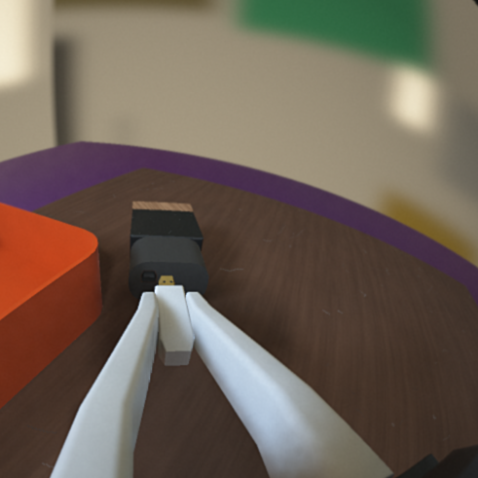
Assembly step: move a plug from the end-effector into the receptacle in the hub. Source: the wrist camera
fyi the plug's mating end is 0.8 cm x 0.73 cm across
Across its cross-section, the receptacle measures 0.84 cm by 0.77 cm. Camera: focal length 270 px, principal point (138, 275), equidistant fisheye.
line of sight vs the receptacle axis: 37 degrees
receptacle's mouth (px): (148, 276)
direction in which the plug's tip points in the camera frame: [0.00, -0.54, 0.84]
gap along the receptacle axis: 15 mm
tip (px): (166, 281)
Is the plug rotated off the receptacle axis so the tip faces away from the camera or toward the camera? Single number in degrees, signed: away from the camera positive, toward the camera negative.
4
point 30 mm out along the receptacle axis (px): (149, 312)
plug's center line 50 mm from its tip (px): (177, 355)
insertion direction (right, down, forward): [0.02, -0.59, 0.80]
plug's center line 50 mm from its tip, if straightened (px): (174, 360)
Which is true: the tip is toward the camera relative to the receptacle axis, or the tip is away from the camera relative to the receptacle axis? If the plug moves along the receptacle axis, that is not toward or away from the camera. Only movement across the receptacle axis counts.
toward
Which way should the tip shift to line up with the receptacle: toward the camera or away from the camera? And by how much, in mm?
away, 7 mm
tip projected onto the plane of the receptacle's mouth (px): (164, 265)
